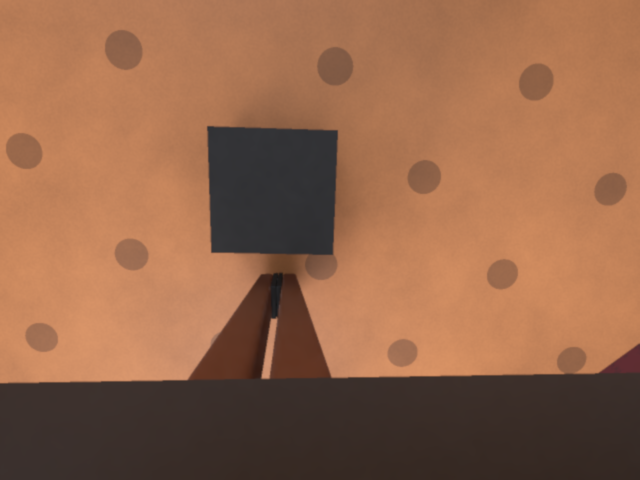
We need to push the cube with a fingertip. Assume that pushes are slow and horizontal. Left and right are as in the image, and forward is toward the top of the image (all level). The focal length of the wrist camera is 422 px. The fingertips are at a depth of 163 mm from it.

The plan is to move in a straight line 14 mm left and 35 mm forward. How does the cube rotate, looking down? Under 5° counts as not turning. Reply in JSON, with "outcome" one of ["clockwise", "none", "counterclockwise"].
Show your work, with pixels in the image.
The push goes from (278, 287) to (237, 198).
In the image, it goes mostly up.
The center of mass is at (276, 186). Projected to the push's height, it's at (279, 181).
The push's line passes left of the center of mass.
Pushing up, left of the center of mass, turns it clockwise.
Answer: {"outcome": "clockwise"}
